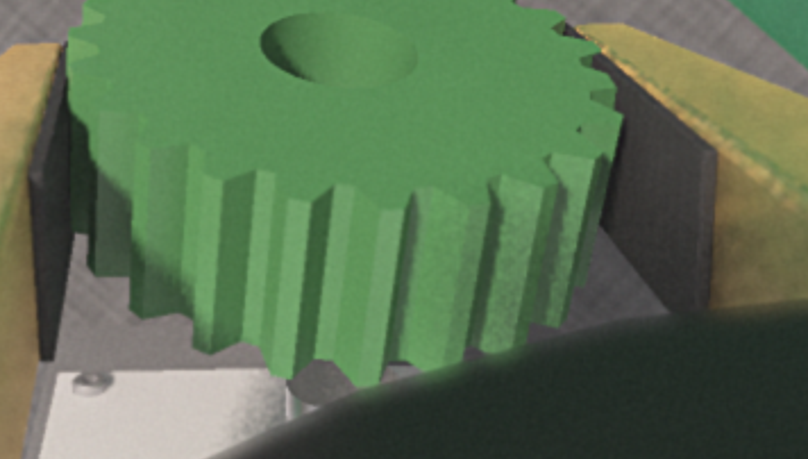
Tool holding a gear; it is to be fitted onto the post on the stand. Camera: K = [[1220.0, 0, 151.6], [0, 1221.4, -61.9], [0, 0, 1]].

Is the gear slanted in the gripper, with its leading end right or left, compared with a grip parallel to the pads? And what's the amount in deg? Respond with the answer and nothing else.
Left, 5°
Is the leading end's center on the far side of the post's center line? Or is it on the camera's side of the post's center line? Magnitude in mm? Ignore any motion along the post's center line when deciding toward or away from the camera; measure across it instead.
Camera's side, 1.5 mm
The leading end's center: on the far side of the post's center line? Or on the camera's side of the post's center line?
Camera's side
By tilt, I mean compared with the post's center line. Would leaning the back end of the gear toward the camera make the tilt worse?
Yes
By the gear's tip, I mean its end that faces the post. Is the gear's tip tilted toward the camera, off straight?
No.
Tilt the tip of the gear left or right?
Right
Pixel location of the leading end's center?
[321, 200]
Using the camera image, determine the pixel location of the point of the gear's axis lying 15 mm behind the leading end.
[334, 80]
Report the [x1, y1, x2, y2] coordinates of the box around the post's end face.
[285, 356, 402, 411]
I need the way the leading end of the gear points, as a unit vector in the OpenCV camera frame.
[-0.04, 0.92, 0.39]
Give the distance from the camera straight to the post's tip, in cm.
14.8 cm
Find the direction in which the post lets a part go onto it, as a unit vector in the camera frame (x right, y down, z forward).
[0.04, 0.99, 0.12]
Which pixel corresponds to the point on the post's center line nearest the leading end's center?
[339, 196]
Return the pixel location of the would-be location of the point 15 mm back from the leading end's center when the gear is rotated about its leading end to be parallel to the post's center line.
[318, 66]
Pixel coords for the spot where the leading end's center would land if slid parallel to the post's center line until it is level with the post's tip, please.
[325, 388]
